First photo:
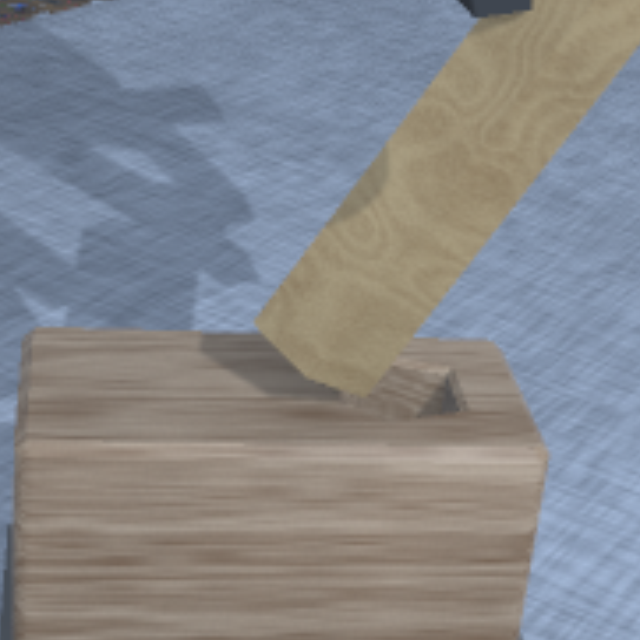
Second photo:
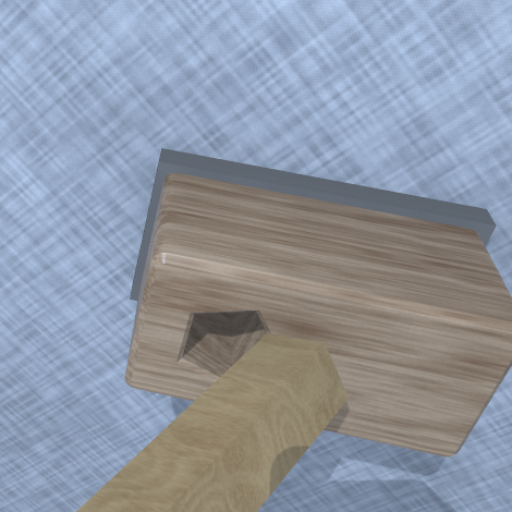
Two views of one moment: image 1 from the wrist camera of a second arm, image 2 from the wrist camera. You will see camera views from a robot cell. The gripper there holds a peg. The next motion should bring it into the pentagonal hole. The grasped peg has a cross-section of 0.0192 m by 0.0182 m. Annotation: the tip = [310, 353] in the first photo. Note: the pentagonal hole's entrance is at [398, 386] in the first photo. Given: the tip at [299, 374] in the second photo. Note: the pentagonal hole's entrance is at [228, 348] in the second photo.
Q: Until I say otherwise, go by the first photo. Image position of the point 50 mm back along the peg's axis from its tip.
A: [523, 73]

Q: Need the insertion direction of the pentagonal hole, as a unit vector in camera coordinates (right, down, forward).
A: [-0.14, 0.89, 0.44]

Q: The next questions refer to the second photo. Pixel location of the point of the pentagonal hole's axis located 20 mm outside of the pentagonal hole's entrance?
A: [228, 416]

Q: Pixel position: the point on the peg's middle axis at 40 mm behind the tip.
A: [189, 491]

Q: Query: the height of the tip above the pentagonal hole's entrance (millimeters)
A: 6 mm

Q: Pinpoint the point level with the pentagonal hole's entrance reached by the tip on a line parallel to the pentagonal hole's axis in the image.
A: [297, 354]

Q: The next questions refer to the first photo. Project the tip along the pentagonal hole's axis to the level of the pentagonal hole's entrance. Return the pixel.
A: [307, 391]

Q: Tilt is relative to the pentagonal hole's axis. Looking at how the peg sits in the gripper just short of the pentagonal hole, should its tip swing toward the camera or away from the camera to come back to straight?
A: Its tip should swing 7° away from the camera.

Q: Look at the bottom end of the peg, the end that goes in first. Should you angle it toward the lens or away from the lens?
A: away

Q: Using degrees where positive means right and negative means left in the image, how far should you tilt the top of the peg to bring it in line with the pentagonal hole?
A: -30°

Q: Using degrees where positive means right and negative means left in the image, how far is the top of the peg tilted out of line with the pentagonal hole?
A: 30°

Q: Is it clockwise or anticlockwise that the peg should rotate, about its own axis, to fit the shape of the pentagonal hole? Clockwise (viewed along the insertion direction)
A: clockwise

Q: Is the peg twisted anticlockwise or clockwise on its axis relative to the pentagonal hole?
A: anticlockwise

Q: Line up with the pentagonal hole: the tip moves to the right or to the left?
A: right

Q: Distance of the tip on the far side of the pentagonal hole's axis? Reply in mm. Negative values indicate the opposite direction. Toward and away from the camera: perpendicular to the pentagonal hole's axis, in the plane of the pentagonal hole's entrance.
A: -5
